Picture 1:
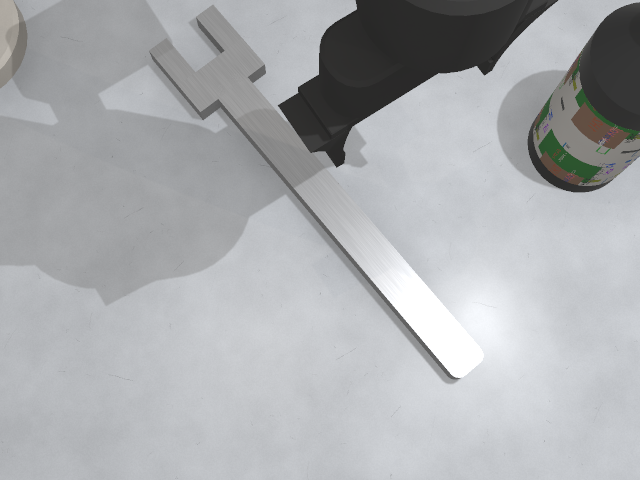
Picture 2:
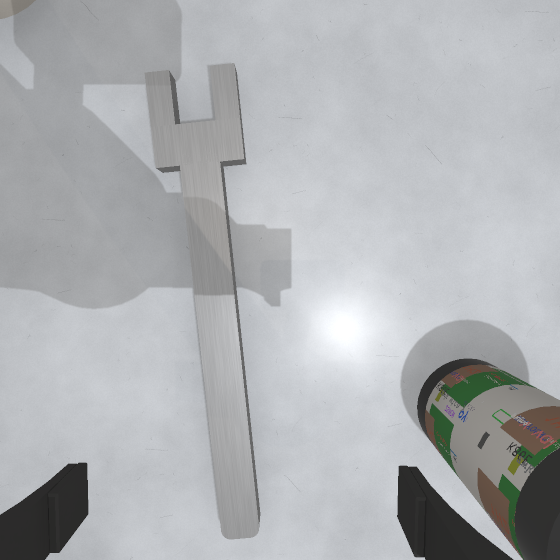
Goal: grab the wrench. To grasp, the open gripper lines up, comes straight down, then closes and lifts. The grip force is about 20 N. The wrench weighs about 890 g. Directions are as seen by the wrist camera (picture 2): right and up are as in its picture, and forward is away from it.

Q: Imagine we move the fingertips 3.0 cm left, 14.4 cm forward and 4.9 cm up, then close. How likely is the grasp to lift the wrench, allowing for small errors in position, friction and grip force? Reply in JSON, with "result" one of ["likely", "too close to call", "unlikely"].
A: {"result": "too close to call"}
